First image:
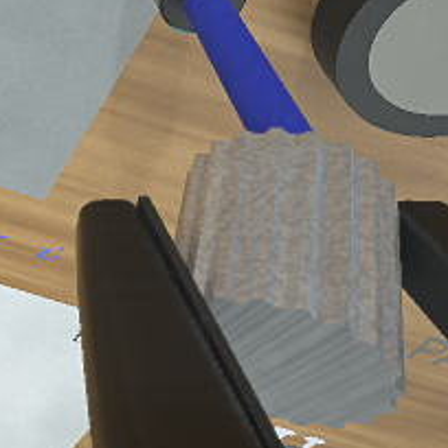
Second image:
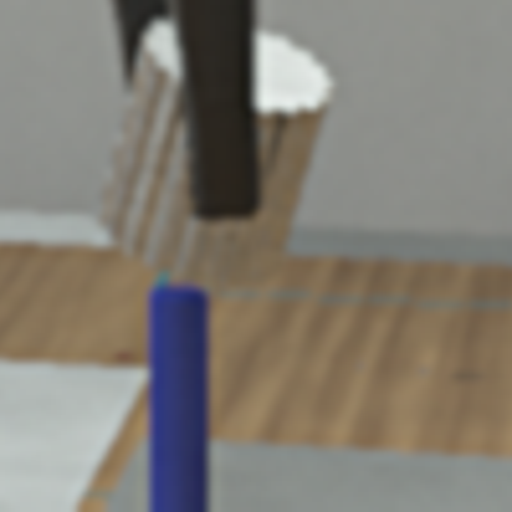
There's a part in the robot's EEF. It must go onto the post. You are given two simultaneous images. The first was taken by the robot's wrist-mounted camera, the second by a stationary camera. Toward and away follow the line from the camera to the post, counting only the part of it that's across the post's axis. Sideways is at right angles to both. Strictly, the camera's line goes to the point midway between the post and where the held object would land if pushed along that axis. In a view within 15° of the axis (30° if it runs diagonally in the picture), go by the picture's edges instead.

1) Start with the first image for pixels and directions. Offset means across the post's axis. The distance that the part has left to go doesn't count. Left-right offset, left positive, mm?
2.8 mm
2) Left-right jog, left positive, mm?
-2.8 mm
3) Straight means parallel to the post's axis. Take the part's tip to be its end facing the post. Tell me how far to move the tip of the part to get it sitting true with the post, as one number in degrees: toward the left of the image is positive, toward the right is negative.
22°
